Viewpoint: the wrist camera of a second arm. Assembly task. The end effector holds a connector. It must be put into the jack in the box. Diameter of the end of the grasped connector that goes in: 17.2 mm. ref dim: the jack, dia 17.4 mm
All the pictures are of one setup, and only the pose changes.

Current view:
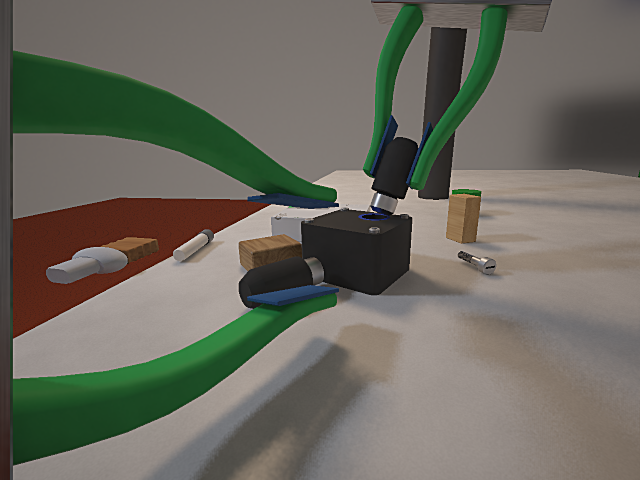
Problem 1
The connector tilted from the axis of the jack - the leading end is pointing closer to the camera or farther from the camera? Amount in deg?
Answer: 15° closer
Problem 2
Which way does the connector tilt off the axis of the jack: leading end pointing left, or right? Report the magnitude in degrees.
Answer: 18° left
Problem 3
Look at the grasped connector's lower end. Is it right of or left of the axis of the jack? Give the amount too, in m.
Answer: 0.0042 m right
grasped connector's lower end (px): [380, 213]
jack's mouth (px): [374, 216]
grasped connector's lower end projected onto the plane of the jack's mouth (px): [380, 217]

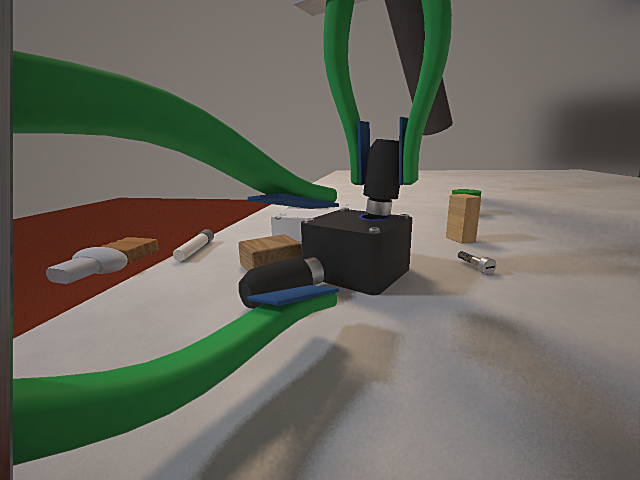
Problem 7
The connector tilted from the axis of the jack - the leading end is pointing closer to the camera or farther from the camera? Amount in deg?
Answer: 0°
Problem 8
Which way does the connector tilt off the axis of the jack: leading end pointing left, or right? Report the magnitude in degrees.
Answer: 6° left
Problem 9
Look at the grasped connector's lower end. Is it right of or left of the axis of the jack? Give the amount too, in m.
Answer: 0.0023 m right
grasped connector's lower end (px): [377, 216]
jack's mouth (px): [374, 216]
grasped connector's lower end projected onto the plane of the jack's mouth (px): [377, 217]

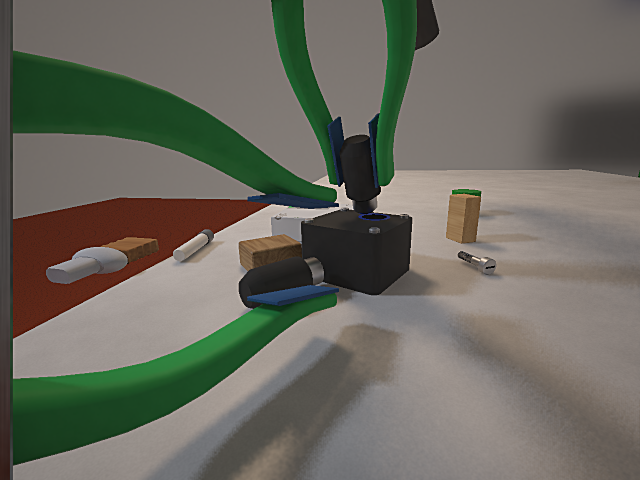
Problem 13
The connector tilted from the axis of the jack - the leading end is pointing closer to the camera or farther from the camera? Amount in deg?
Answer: 19° farther
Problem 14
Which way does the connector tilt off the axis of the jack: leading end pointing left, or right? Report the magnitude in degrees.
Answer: 7° right
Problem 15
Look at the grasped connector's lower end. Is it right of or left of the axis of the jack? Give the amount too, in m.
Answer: 0.0061 m left
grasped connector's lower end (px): [365, 209]
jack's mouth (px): [374, 216]
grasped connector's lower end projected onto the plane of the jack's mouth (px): [365, 216]

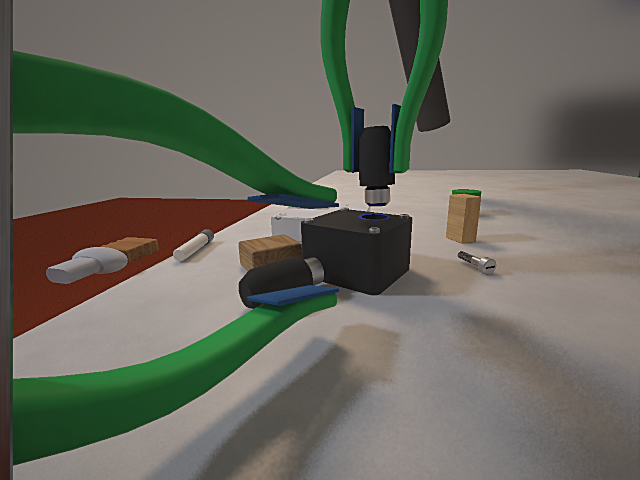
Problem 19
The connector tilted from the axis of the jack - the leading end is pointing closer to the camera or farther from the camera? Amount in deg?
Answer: 4° closer
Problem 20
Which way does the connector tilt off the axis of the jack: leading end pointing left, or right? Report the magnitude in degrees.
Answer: 3° right
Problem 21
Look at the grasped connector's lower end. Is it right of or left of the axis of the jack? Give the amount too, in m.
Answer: 0.0020 m right
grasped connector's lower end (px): [377, 205]
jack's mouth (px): [374, 216]
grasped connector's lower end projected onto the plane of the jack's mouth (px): [377, 217]

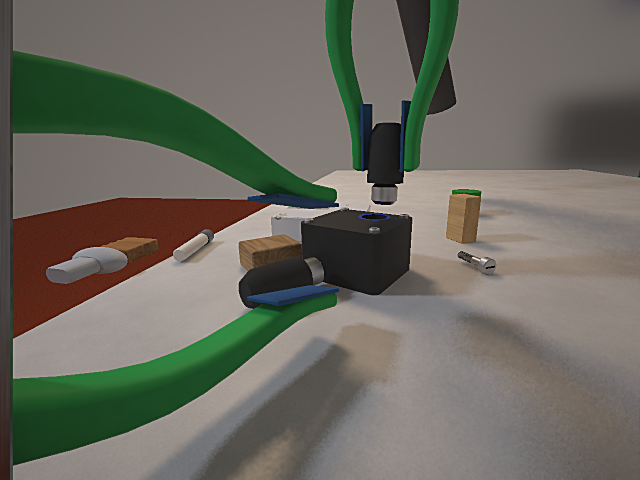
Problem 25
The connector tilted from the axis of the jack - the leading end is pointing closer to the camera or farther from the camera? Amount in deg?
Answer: 4° closer
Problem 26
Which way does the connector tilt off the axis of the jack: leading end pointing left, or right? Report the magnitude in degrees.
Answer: 1° left
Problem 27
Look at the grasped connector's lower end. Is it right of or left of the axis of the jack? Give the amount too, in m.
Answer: 0.0061 m right
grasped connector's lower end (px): [383, 203]
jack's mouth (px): [374, 216]
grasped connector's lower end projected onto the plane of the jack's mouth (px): [383, 218]

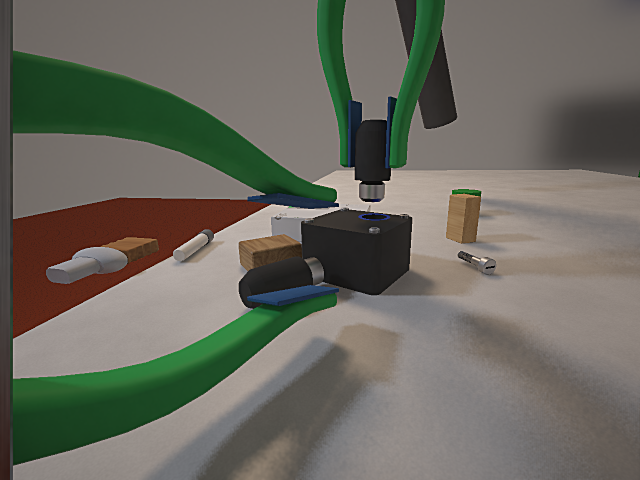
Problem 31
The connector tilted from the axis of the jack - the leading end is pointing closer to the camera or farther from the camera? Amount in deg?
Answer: 3° closer
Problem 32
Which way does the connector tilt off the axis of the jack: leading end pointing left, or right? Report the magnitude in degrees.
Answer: 1° left
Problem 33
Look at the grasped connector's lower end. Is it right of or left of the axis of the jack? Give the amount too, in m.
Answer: 0.0022 m left
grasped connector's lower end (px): [371, 201]
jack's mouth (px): [374, 216]
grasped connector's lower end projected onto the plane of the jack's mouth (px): [370, 218]

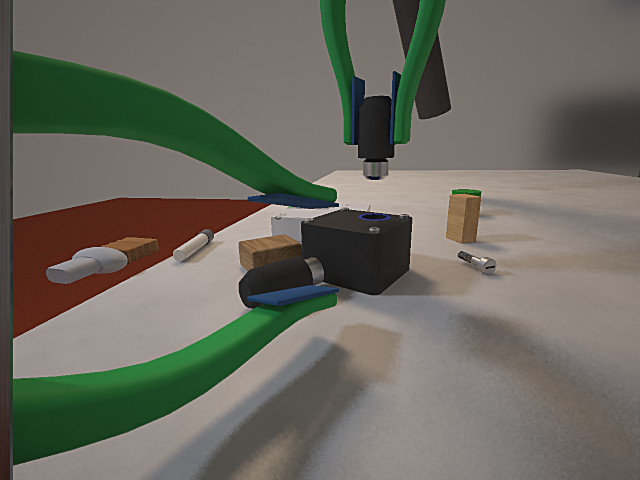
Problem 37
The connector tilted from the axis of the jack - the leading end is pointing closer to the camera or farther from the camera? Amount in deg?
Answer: 0°
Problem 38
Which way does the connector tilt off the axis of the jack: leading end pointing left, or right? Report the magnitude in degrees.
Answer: 0°
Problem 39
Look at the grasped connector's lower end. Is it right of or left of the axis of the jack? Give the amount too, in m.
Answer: 0.0000 m
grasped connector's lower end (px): [375, 178]
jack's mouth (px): [374, 216]
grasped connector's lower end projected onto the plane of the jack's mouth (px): [374, 216]

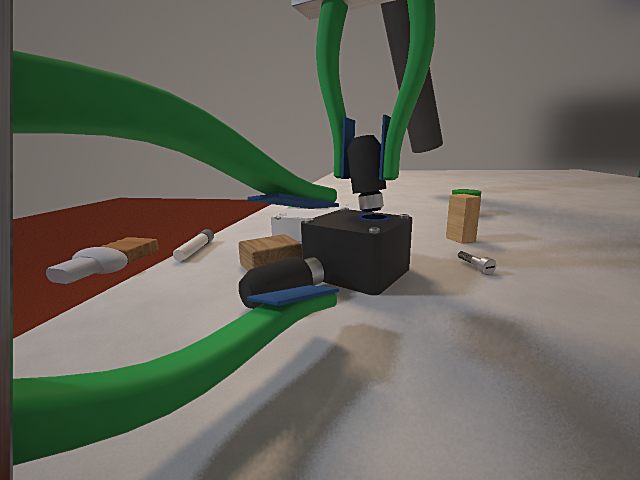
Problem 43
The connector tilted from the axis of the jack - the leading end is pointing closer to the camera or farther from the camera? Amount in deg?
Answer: 7° closer
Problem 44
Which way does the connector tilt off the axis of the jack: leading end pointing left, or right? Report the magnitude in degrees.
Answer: 9° right
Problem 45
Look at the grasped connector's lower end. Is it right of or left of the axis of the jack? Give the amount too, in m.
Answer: 0.0016 m left
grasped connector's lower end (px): [372, 211]
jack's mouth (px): [374, 216]
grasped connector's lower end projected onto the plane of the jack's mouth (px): [371, 215]
